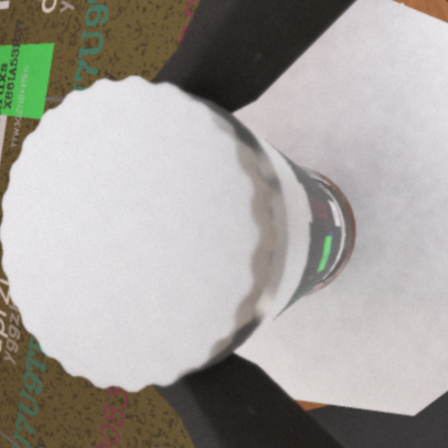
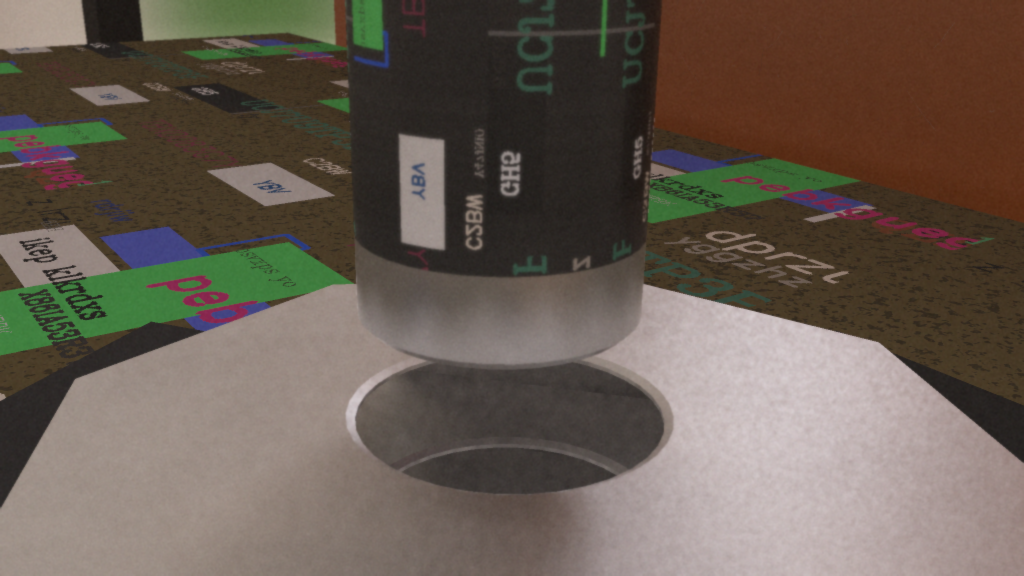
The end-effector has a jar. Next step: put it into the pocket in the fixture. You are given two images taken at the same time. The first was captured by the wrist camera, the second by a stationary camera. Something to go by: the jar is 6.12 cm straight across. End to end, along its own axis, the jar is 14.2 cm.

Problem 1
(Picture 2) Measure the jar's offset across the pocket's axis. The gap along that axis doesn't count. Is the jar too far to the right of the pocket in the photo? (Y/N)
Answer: N

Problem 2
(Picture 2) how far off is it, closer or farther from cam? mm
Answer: closer, 2.3 mm

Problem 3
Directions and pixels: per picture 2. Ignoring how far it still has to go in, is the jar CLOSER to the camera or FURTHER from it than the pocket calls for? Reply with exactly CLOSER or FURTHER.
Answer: CLOSER
